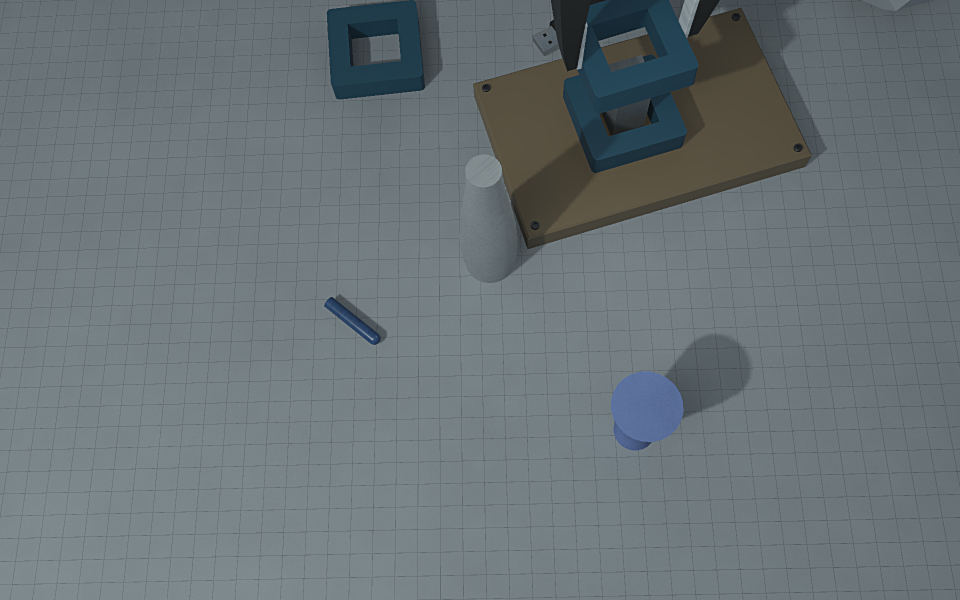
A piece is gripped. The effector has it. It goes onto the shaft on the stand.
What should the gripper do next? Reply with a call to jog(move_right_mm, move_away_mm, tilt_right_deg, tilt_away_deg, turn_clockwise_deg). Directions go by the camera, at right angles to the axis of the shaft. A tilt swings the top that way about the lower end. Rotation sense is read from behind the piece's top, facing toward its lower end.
jog(3.0, -5.7, 3, -1, 0)
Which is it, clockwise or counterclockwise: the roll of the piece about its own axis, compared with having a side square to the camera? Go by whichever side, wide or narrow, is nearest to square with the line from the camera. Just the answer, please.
counterclockwise
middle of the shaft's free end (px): [631, 74]
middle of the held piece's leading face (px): [627, 57]
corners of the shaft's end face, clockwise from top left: [608, 64], [641, 54], [654, 83], [620, 93]
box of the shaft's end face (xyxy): [608, 54, 654, 93]
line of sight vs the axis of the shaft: 33°
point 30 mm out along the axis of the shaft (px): [638, 35]
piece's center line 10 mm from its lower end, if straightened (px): [629, 45]
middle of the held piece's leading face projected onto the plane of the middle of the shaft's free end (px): [626, 62]
